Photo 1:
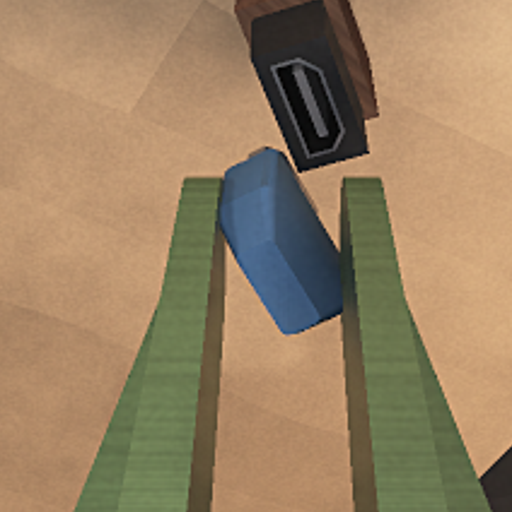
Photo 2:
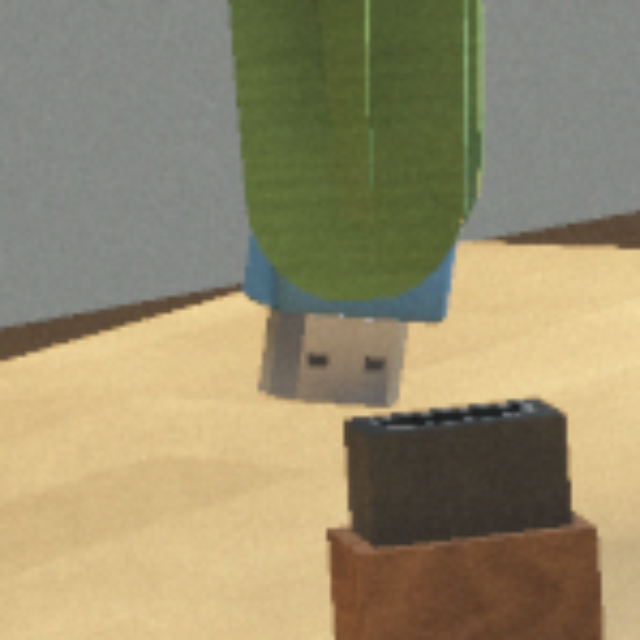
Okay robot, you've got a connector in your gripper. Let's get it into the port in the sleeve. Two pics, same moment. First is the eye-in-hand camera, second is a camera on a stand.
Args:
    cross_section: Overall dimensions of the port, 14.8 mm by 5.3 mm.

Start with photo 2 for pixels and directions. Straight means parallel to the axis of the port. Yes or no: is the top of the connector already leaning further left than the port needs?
no
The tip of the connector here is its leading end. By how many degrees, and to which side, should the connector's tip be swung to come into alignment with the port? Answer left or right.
11.8 degrees, right
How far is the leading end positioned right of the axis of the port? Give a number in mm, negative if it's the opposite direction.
-12
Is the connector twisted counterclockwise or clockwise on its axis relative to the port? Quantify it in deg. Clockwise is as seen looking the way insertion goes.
counterclockwise, 10.2 degrees
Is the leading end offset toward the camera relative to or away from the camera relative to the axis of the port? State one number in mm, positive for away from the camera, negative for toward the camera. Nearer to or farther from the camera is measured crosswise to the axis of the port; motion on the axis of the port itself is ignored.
+4
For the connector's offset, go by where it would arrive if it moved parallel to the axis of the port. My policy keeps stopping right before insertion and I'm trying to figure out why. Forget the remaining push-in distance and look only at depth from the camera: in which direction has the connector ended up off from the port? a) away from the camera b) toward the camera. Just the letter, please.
a
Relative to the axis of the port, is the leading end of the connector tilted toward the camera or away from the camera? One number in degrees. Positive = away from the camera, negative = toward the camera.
-1.7
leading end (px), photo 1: x=287, y=187
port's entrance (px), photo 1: x=311, y=107
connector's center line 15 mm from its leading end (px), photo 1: x=282, y=239
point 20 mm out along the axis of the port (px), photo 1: x=316, y=199
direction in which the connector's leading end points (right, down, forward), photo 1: [0.04, -0.30, 0.95]
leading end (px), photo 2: x=330, y=401
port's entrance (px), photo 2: x=454, y=416
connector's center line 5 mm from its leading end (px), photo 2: x=338, y=351
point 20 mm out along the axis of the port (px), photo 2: x=440, y=213
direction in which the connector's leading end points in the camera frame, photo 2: [-0.14, 0.99, 0.07]
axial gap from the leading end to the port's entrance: 2 mm
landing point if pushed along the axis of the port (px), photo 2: x=331, y=416
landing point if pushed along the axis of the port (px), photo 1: x=287, y=180
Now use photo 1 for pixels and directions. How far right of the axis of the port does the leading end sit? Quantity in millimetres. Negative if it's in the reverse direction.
-4
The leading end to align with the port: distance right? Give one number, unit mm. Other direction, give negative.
+4
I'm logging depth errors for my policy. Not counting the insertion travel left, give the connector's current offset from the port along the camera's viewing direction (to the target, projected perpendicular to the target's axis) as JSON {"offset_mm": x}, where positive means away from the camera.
{"offset_mm": 12}
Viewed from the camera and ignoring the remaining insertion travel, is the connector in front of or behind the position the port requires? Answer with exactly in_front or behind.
behind
